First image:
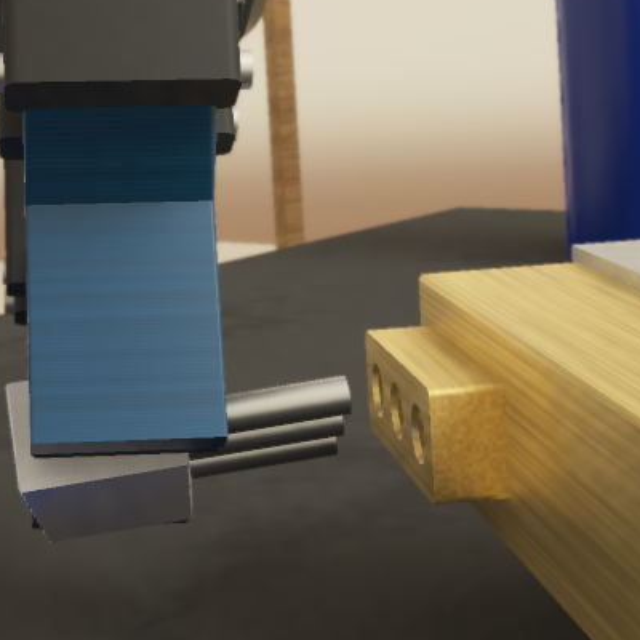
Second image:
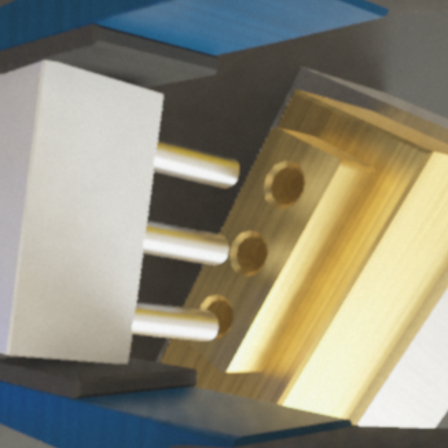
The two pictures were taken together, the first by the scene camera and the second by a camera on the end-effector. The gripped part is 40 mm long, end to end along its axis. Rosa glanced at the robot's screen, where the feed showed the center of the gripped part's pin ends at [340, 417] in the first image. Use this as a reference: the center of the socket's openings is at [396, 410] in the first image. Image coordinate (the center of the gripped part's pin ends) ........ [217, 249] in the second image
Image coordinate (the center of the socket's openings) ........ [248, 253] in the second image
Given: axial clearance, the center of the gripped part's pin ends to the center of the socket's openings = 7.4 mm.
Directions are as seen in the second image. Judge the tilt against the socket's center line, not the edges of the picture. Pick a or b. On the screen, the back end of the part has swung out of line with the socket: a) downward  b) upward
b

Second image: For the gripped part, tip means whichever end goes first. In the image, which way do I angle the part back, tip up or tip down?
Tip up

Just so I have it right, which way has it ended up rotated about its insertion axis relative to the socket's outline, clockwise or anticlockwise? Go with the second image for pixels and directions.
Anticlockwise

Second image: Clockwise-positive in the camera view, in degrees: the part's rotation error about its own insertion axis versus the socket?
-27.0°
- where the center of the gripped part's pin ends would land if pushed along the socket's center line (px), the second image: [247, 252]
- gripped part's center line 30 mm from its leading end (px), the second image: [61, 221]
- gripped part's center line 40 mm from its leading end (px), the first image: [30, 468]
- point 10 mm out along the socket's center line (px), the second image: [206, 249]

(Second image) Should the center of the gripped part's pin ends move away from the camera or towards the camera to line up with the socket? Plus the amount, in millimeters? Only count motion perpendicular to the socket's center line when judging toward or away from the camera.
towards, 0.2 mm

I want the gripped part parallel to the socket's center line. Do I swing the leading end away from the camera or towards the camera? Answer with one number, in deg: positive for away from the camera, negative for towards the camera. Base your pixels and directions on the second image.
4.2

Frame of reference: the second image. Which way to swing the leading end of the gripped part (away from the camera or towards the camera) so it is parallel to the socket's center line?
away
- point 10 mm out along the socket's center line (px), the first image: [319, 417]
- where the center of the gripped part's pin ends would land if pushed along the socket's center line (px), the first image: [396, 412]
